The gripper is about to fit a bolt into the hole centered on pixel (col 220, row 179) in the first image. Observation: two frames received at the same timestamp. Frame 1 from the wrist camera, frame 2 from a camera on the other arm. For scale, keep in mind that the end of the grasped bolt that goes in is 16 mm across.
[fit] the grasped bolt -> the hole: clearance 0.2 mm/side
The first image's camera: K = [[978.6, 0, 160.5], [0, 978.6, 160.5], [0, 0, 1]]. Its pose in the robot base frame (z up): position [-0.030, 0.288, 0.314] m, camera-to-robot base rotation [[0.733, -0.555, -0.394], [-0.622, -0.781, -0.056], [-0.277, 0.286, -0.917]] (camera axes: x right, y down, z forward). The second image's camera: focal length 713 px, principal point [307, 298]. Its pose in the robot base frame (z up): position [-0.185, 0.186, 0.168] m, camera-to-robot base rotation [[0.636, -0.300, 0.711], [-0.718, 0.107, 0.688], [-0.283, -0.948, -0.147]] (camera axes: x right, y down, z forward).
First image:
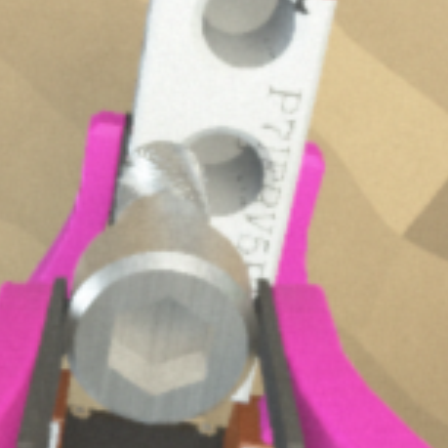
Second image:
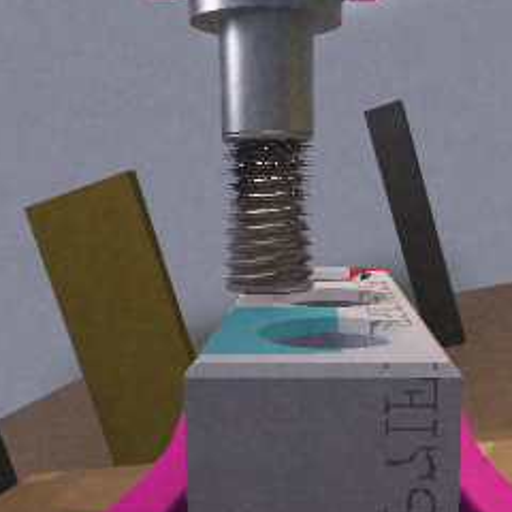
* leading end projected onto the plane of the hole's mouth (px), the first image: [162, 176]
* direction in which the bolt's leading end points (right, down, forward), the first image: [0.01, -0.35, 0.94]
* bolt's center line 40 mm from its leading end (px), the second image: [266, 46]
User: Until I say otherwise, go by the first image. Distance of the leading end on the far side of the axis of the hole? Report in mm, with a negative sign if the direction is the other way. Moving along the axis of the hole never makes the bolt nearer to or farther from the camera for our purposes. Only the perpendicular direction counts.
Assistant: -1
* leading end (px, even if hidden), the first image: [162, 179]
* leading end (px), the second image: [270, 288]
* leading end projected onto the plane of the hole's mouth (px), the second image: [270, 298]
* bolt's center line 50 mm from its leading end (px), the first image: [161, 317]
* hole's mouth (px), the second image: [330, 297]
